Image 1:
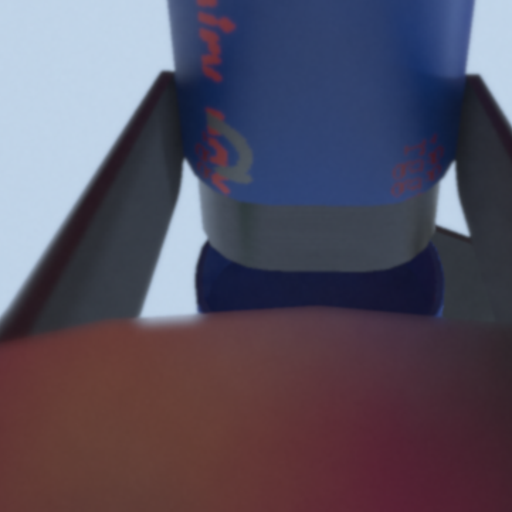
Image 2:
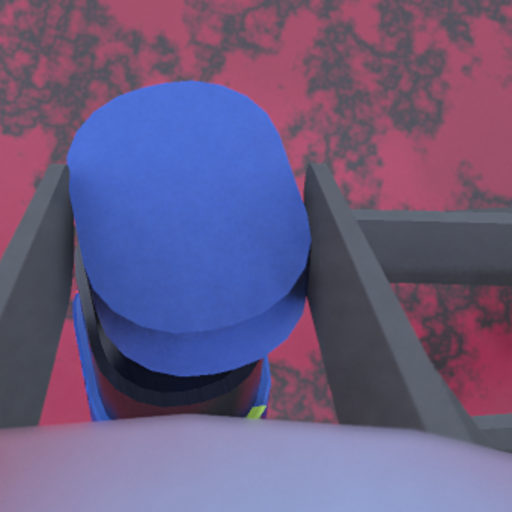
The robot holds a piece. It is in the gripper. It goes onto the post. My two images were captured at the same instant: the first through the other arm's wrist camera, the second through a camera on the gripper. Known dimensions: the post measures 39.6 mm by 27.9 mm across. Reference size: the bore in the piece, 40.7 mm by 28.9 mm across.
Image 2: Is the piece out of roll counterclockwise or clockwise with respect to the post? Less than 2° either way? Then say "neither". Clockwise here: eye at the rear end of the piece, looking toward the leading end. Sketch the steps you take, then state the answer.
Across its leading end, its midline runs from [87, 268] to [291, 223]
Matched to the post, that would run from [87, 270] to [290, 222]
So it's rolled about 1° clockwise
Answer: neither
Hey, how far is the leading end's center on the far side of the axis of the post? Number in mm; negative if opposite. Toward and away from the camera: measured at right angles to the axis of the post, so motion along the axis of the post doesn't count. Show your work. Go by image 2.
Image 2: leading end at [190, 246], post at [168, 292]
Image 1: leading end at [319, 273], post at [318, 206]
Let g be the gap along the axis, d the offset away from image 2's camera, and s the offset to the right in image 2
s ≈ 3.6 mm
In image 2 it looks 6.9 mm out along the axis: 0.5 g + 0.86 d - 0.02 s = 6.9
In image 1 it looks 11.6 mm out along the axis: 0.69 g + 0.16 d + 0.71 s = 11.6
Solving: g = 13.0 mm, d = 0.6 mm
Answer: 0.6
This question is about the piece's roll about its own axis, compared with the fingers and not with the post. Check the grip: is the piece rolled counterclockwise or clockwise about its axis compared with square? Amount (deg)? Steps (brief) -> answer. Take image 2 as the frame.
Across its leading end, its midline runs from [87, 268] to [291, 223]
Square in the fingers, that would run from [86, 249] to [295, 242]
So it's rolled about 12° counterclockwise
Answer: counterclockwise, 12°
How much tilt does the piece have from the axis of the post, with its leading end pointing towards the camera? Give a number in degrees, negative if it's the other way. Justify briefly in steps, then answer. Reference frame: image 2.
If it were straight, the piece would be seen about 33° from end-on
It's seen about 33° from end-on
Its rear end leans 33 - 33 = 0°
Answer: 0
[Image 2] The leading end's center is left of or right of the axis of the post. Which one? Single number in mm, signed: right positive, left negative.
3.6
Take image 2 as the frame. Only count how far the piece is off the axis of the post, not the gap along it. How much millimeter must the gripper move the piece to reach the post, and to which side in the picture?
3.6 mm to the left
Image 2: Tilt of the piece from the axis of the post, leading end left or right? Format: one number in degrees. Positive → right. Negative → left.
4
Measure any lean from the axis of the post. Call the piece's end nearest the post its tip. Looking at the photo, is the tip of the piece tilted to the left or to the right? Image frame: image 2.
To the right.
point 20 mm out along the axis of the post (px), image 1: [317, 283]
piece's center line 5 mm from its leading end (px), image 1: [318, 290]
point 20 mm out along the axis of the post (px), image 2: [165, 223]
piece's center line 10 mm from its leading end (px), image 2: [186, 208]
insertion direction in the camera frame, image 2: [0.00, 0.59, 0.81]
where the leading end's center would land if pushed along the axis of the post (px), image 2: [190, 289]
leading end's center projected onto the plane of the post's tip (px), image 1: [320, 222]
